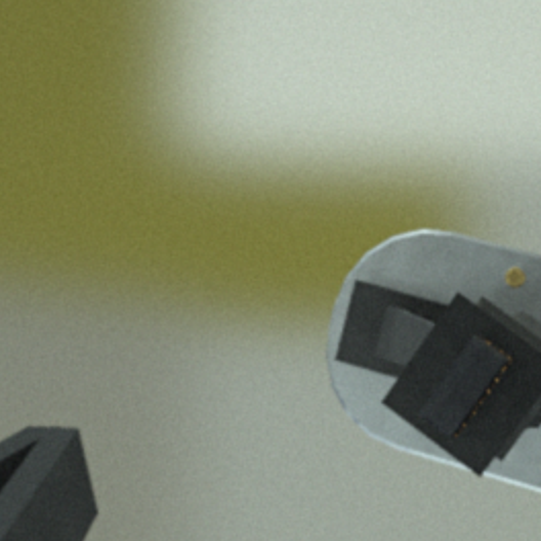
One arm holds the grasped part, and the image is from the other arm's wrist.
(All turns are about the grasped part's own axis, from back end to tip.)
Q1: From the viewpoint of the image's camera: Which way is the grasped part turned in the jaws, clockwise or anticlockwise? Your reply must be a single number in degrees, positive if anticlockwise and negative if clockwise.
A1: -21
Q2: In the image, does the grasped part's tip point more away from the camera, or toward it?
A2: toward
